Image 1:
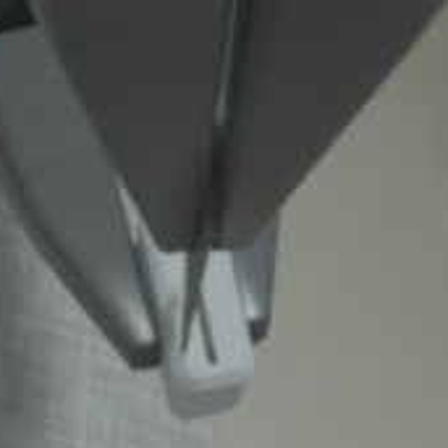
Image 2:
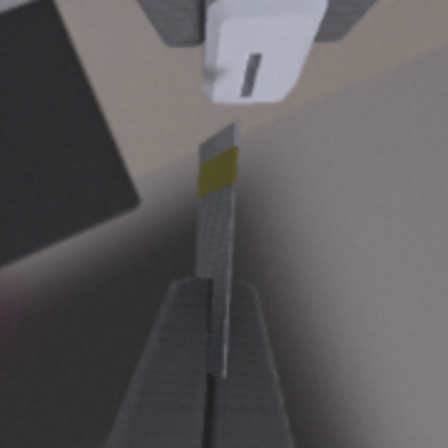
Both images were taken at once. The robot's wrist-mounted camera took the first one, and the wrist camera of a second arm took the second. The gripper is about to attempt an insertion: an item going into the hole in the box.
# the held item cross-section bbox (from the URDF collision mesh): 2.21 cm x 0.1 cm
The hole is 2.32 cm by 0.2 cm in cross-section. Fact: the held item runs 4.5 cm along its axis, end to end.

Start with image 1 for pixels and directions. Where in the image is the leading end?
(184, 307)
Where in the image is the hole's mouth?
(201, 312)
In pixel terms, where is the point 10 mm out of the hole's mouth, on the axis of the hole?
(209, 284)
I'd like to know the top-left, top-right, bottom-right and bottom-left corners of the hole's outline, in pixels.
(185, 262), (194, 260), (217, 362), (208, 364)
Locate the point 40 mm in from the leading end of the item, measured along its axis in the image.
(212, 174)
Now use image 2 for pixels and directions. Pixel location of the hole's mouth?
(250, 78)
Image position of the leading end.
(218, 133)
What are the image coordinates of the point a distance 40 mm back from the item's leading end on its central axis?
(209, 350)
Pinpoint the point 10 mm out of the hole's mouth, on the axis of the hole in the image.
(248, 139)
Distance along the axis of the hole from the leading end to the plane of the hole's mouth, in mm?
8 mm
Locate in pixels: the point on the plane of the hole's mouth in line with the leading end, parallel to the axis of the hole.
(218, 84)
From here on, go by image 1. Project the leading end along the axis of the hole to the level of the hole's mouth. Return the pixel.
(179, 329)
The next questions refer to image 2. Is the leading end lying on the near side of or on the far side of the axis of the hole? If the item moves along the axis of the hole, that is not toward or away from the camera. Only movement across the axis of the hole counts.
far side
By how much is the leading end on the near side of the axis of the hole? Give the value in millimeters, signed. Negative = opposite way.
-2
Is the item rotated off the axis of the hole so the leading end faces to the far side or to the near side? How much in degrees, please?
near side, 3°
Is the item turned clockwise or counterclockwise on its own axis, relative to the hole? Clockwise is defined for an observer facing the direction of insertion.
clockwise
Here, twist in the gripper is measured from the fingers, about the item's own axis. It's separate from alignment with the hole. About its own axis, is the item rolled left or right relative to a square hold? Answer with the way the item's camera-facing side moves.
right
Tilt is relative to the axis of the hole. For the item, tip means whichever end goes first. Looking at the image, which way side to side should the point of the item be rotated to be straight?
Left
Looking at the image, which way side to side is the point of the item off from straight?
Right
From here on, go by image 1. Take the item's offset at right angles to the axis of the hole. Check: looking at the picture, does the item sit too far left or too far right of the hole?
Too far left
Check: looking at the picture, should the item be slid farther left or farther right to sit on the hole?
Farther right
